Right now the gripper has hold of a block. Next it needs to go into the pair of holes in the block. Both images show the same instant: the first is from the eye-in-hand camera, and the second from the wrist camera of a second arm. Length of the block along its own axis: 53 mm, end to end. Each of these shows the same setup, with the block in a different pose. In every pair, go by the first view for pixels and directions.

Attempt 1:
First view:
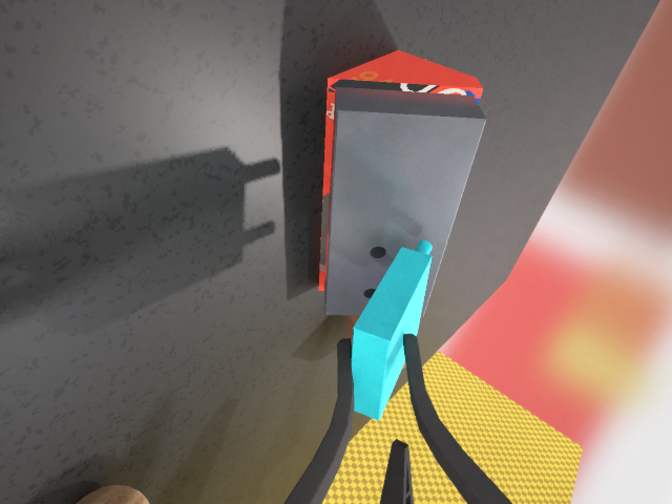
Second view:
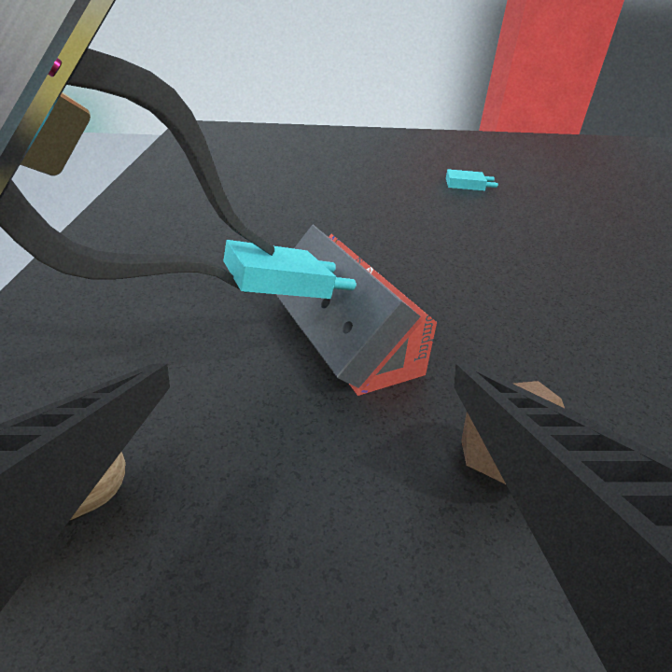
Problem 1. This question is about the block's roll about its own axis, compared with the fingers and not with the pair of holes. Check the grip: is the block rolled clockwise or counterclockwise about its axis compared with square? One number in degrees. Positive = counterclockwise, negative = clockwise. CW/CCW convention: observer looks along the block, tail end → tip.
-8

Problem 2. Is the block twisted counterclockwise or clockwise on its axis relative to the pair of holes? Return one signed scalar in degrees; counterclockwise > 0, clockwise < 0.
4

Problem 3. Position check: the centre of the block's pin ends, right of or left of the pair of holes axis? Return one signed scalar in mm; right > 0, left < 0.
17.8

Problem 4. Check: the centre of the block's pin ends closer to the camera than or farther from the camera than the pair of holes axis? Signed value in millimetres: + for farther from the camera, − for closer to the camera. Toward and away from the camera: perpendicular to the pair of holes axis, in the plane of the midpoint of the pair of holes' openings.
-3.4
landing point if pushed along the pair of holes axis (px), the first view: (419, 261)

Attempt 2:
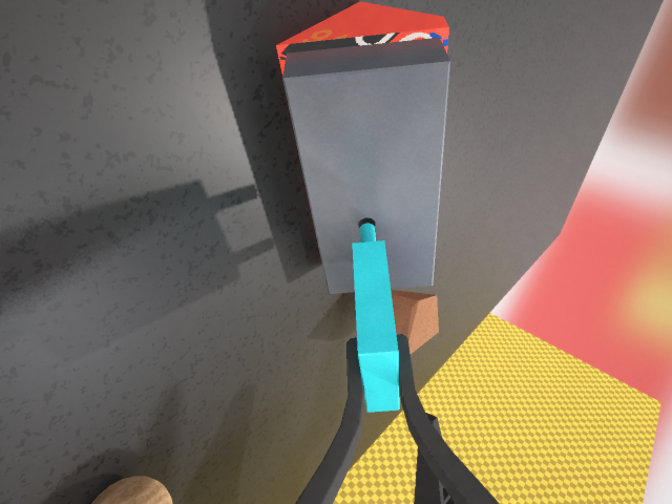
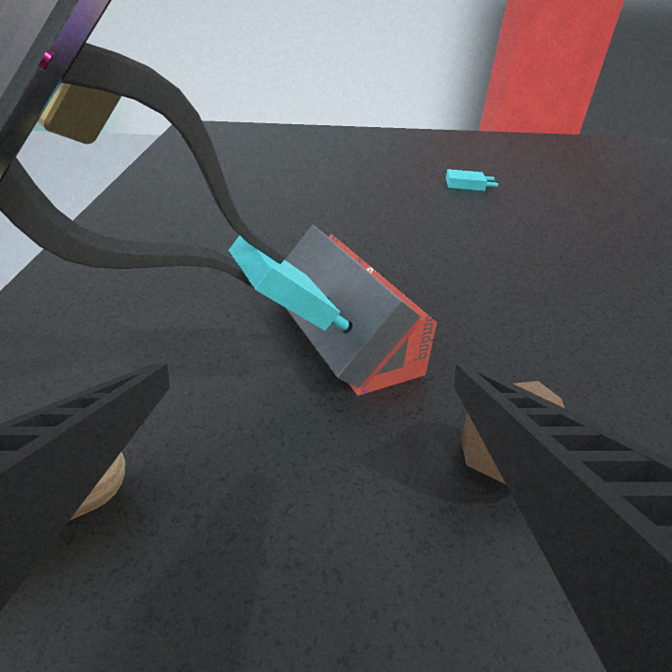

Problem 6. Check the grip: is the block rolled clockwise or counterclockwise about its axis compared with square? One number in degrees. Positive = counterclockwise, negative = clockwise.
0

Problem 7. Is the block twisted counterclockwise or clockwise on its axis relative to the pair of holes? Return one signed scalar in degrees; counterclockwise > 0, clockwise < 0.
0

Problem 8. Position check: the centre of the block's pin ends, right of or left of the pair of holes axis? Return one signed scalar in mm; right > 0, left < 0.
0.0

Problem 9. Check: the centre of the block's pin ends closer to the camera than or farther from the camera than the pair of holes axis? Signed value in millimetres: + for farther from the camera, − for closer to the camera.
0.0
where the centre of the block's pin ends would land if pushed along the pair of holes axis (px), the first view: (368, 247)

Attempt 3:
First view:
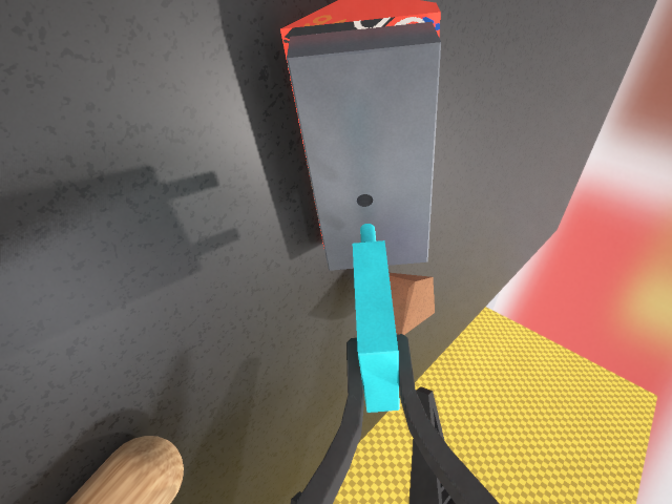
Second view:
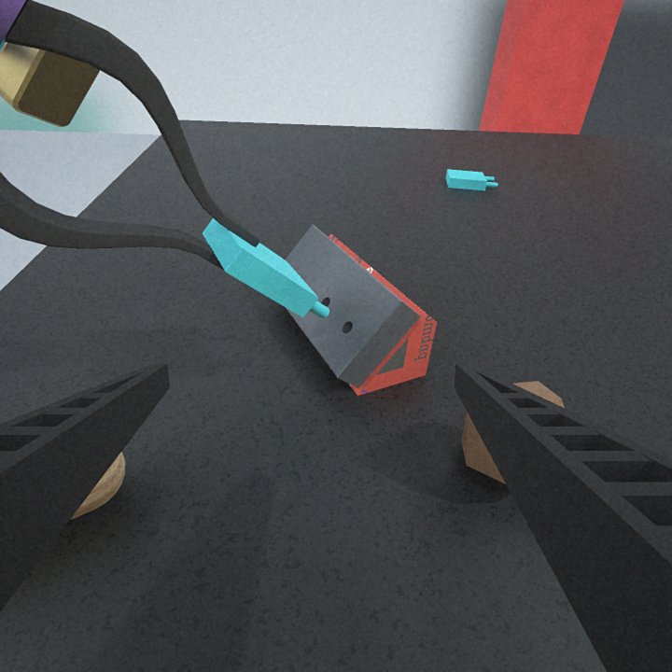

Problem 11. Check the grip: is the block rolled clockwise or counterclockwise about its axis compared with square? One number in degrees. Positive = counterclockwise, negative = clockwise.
0

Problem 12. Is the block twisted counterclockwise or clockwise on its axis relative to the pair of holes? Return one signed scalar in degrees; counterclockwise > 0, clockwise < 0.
0

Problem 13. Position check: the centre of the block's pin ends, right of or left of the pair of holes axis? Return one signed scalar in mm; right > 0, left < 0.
0.0

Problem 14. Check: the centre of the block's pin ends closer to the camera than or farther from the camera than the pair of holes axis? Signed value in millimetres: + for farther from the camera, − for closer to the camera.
-0.3
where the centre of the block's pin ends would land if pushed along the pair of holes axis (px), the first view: (366, 222)

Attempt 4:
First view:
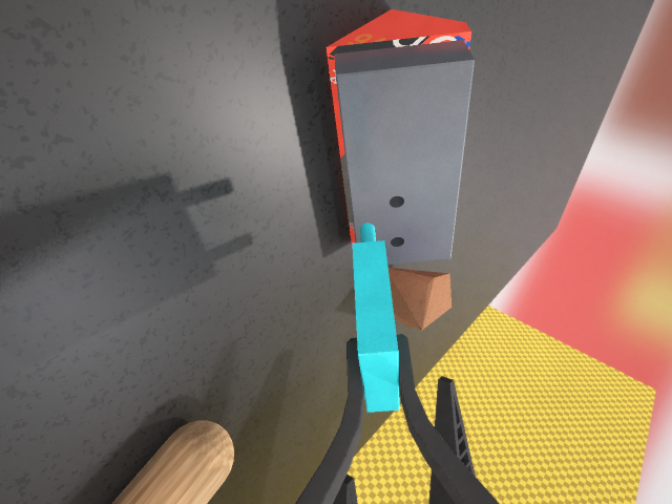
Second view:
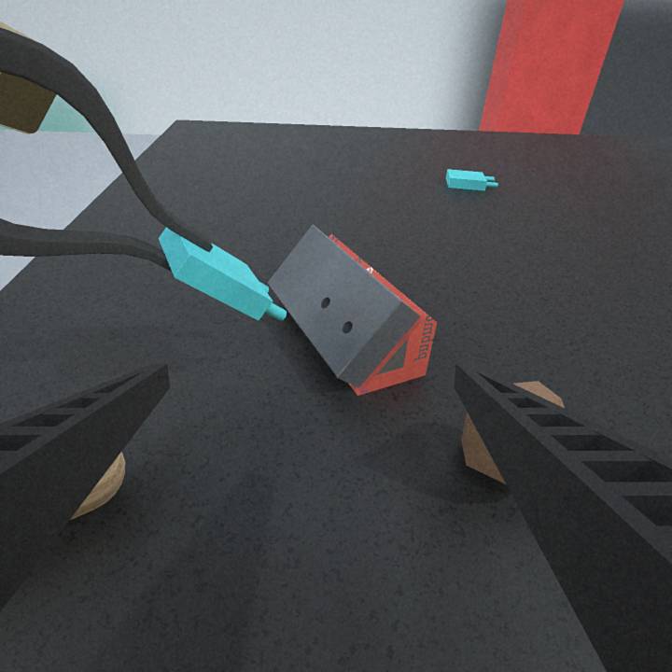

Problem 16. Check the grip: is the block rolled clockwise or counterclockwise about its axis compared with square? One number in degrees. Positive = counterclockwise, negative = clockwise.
0

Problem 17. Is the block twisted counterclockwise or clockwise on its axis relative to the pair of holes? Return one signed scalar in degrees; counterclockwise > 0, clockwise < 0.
0

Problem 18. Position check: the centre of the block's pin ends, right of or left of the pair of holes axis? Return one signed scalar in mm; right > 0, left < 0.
-12.5

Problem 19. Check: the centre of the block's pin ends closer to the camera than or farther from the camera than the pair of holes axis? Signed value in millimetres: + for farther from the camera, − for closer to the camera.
-11.8
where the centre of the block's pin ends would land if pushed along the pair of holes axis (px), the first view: (364, 206)

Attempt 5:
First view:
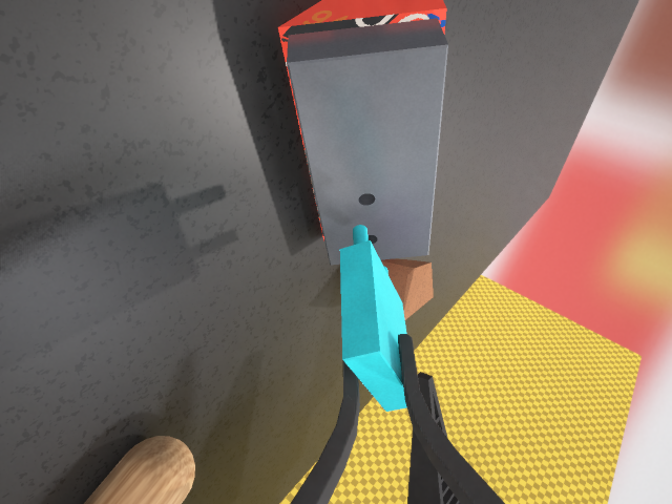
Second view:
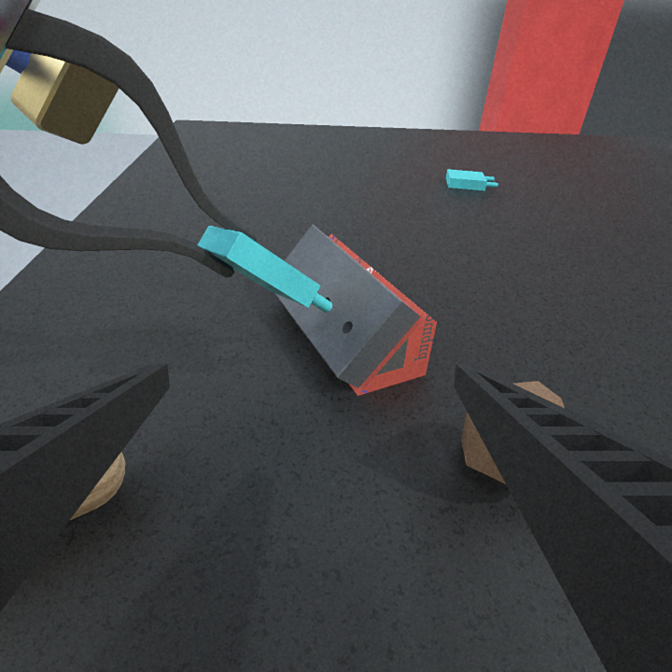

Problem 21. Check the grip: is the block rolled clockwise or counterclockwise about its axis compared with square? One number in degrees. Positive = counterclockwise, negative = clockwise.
16

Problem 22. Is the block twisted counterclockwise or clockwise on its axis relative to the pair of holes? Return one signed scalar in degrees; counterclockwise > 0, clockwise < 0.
16

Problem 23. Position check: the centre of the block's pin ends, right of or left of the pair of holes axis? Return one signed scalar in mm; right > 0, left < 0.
-0.4

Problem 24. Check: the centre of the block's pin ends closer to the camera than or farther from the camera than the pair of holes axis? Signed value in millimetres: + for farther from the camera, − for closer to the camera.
0.0
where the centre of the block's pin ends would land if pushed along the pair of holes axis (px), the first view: (367, 220)
